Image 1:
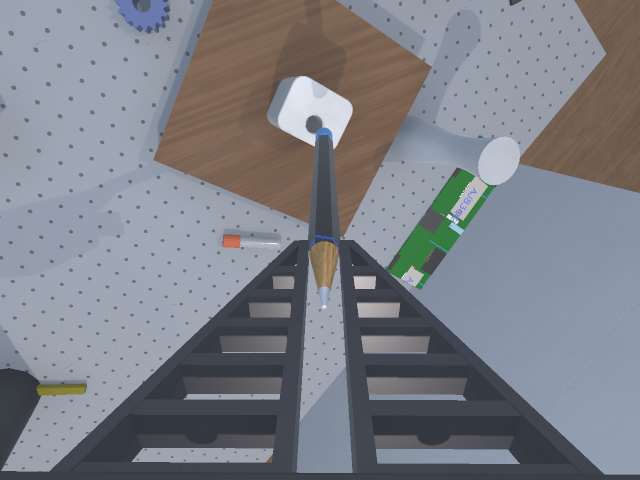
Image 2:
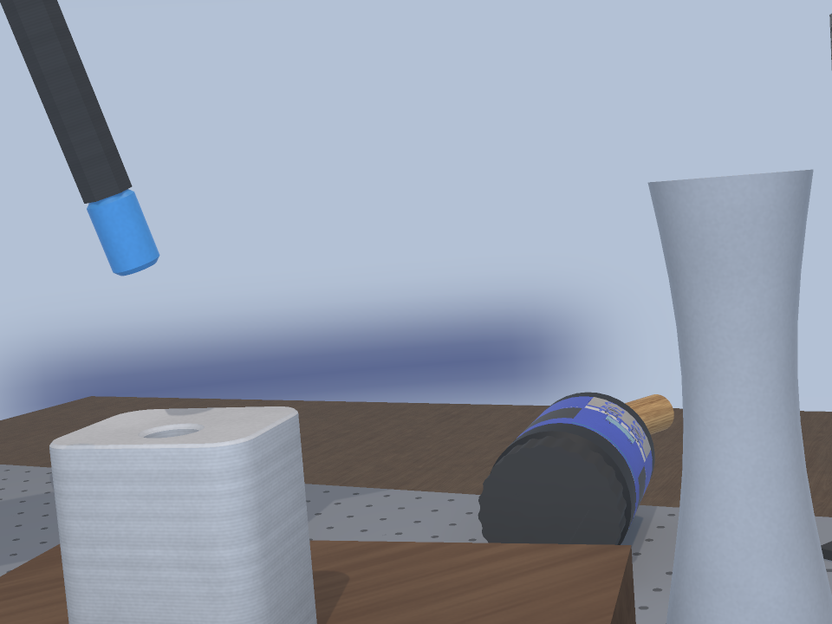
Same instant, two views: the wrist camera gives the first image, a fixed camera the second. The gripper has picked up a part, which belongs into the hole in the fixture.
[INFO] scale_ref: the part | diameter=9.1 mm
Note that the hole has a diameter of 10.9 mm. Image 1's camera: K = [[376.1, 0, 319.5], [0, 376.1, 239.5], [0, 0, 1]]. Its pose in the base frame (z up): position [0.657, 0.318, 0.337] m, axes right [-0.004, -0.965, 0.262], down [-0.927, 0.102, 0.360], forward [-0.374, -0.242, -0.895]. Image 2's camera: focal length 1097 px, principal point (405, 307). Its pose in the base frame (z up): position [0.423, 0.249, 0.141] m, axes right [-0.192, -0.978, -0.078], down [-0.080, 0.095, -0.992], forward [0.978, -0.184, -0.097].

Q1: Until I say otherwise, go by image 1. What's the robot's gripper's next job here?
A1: Swing the part's back end 13° toward the top of the picture and 12° to the far side, pivoting on its leading end. Shift the part 4 mm toward the top of the picture and 2 mm to the far side. Then slide it straight in.
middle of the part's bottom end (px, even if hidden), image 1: (324, 135)
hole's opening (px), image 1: (314, 124)
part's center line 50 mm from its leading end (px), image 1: (324, 164)
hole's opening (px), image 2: (171, 430)
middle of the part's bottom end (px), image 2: (138, 268)
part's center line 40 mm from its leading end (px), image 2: (53, 60)
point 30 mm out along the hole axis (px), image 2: (155, 275)
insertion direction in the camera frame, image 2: [0.08, 0.99, 0.10]
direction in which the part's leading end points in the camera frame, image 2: [0.31, 0.91, 0.27]
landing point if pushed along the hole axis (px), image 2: (155, 435)
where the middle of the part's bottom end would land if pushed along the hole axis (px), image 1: (310, 129)
